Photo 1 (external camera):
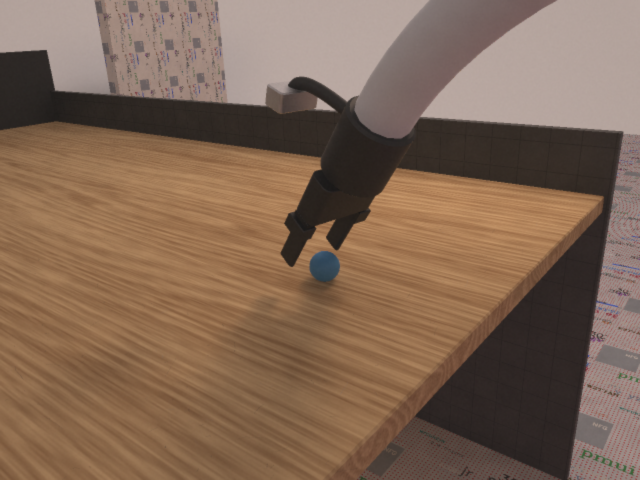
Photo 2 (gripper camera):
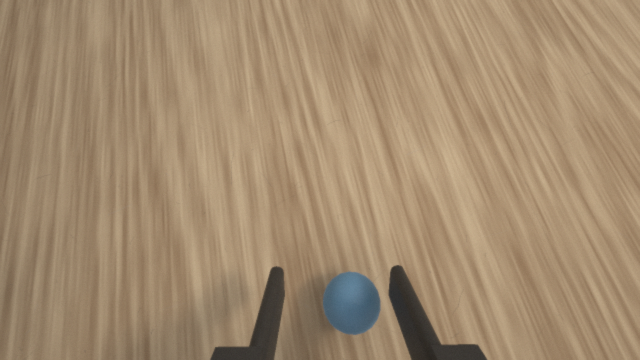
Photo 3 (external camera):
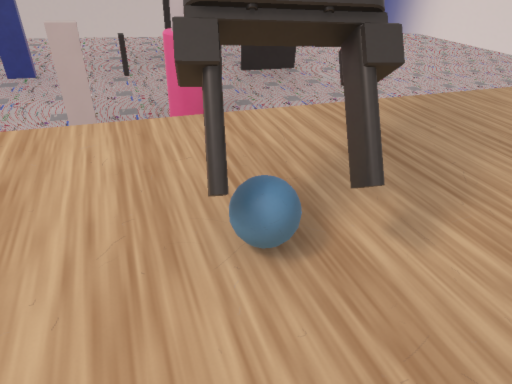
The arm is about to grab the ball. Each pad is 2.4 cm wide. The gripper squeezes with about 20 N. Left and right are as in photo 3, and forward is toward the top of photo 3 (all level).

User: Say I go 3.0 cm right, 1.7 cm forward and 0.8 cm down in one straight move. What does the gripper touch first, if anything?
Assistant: The ball
